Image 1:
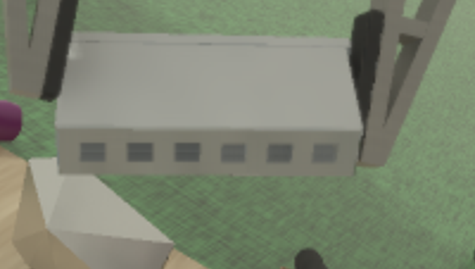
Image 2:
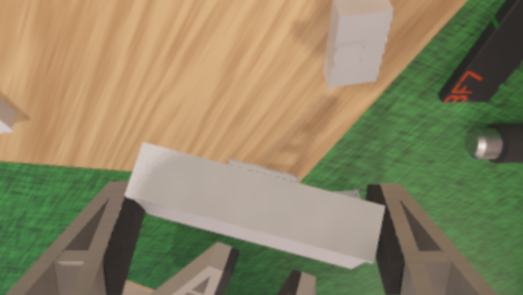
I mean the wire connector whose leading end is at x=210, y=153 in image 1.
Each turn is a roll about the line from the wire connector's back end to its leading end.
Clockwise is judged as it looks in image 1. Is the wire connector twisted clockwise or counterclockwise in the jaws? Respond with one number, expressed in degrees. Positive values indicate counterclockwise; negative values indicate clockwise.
15

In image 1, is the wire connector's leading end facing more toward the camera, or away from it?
toward
